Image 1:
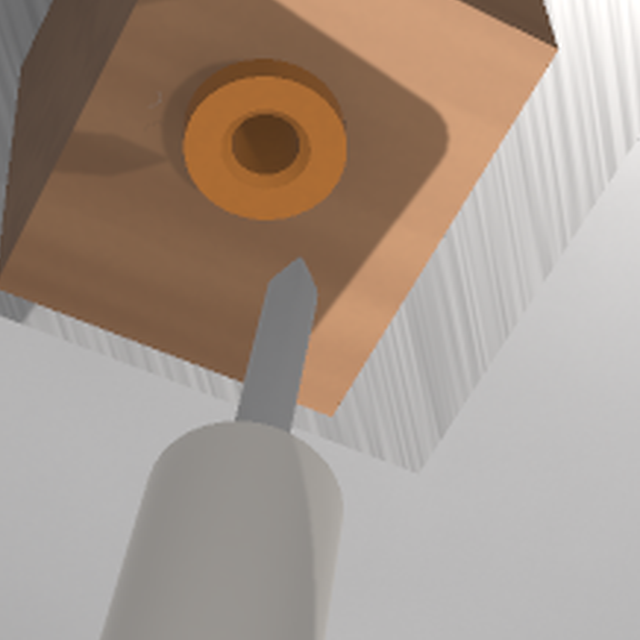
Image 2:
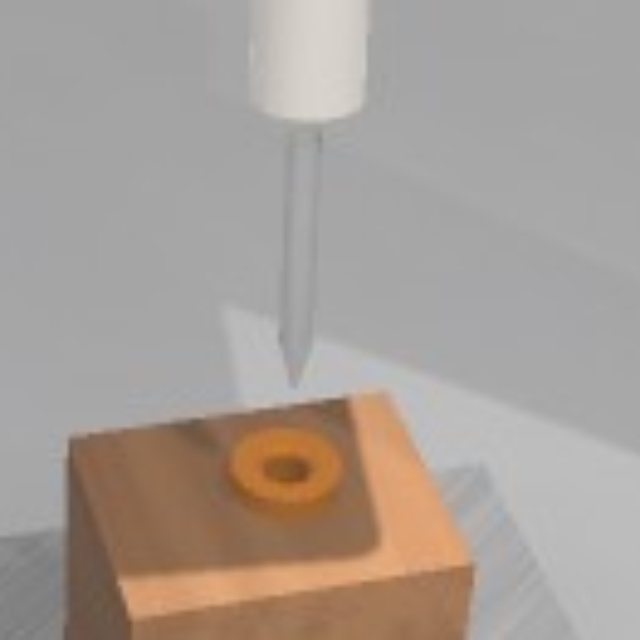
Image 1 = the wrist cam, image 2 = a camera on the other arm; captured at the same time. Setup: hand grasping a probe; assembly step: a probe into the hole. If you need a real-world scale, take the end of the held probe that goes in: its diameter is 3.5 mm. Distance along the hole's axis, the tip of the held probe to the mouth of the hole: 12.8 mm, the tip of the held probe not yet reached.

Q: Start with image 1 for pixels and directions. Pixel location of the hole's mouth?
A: [265, 149]
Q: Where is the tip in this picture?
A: [299, 260]
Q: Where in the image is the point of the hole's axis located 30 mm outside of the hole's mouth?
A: [281, 377]
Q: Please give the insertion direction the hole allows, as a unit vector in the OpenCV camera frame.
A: [-0.16, -0.62, 0.77]
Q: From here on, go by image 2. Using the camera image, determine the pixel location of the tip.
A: [294, 387]
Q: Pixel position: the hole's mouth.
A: [286, 464]
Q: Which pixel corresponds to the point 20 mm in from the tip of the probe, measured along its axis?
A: [301, 214]
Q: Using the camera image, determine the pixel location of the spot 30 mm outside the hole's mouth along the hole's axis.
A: [304, 239]
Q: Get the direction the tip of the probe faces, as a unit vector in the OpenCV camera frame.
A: [-0.01, 0.90, 0.44]
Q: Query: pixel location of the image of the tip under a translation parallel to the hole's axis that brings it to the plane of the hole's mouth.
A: [286, 480]
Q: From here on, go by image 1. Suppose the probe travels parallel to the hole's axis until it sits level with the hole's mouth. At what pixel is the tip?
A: [292, 171]
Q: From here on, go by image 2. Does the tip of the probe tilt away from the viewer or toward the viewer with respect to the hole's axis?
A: Toward
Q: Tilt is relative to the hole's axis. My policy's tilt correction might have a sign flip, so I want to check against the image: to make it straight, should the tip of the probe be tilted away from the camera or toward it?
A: The tip should be tilted away from the camera.
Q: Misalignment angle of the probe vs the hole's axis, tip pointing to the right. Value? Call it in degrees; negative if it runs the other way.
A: +2
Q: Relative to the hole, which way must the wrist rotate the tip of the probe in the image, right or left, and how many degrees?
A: Left, 2 degrees
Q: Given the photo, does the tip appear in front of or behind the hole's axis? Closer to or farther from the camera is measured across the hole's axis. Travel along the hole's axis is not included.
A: In front
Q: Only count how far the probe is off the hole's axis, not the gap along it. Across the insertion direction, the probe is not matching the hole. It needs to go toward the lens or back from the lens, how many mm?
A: Back from the lens, 2.7 mm.
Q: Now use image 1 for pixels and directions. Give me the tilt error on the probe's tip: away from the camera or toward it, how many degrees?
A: Away from the camera, 6°
